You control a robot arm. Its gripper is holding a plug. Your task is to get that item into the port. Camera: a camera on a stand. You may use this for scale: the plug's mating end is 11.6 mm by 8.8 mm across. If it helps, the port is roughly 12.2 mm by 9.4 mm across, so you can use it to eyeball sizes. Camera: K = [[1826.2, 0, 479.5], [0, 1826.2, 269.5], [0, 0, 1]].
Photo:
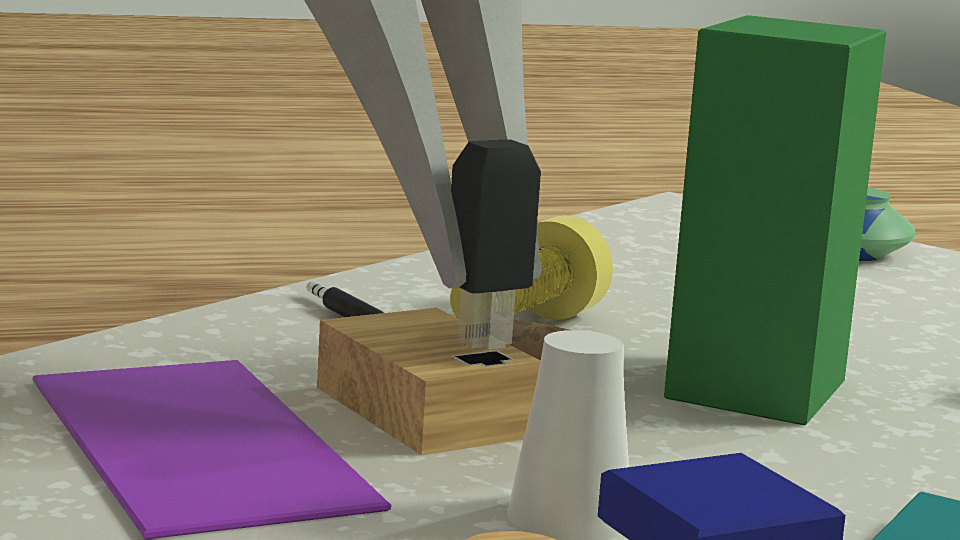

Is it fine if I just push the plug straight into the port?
Yes. It's lined up and straight, so push it straight in.

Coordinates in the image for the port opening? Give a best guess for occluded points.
[483, 357]

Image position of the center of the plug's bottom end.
[484, 343]

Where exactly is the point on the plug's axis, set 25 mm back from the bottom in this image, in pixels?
[491, 245]

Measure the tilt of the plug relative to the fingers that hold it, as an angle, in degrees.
37°

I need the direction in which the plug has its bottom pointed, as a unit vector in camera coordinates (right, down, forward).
[-0.07, 0.97, 0.25]

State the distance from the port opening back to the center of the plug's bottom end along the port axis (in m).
0.0038 m

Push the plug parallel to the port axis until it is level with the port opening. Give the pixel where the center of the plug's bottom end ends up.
[483, 357]
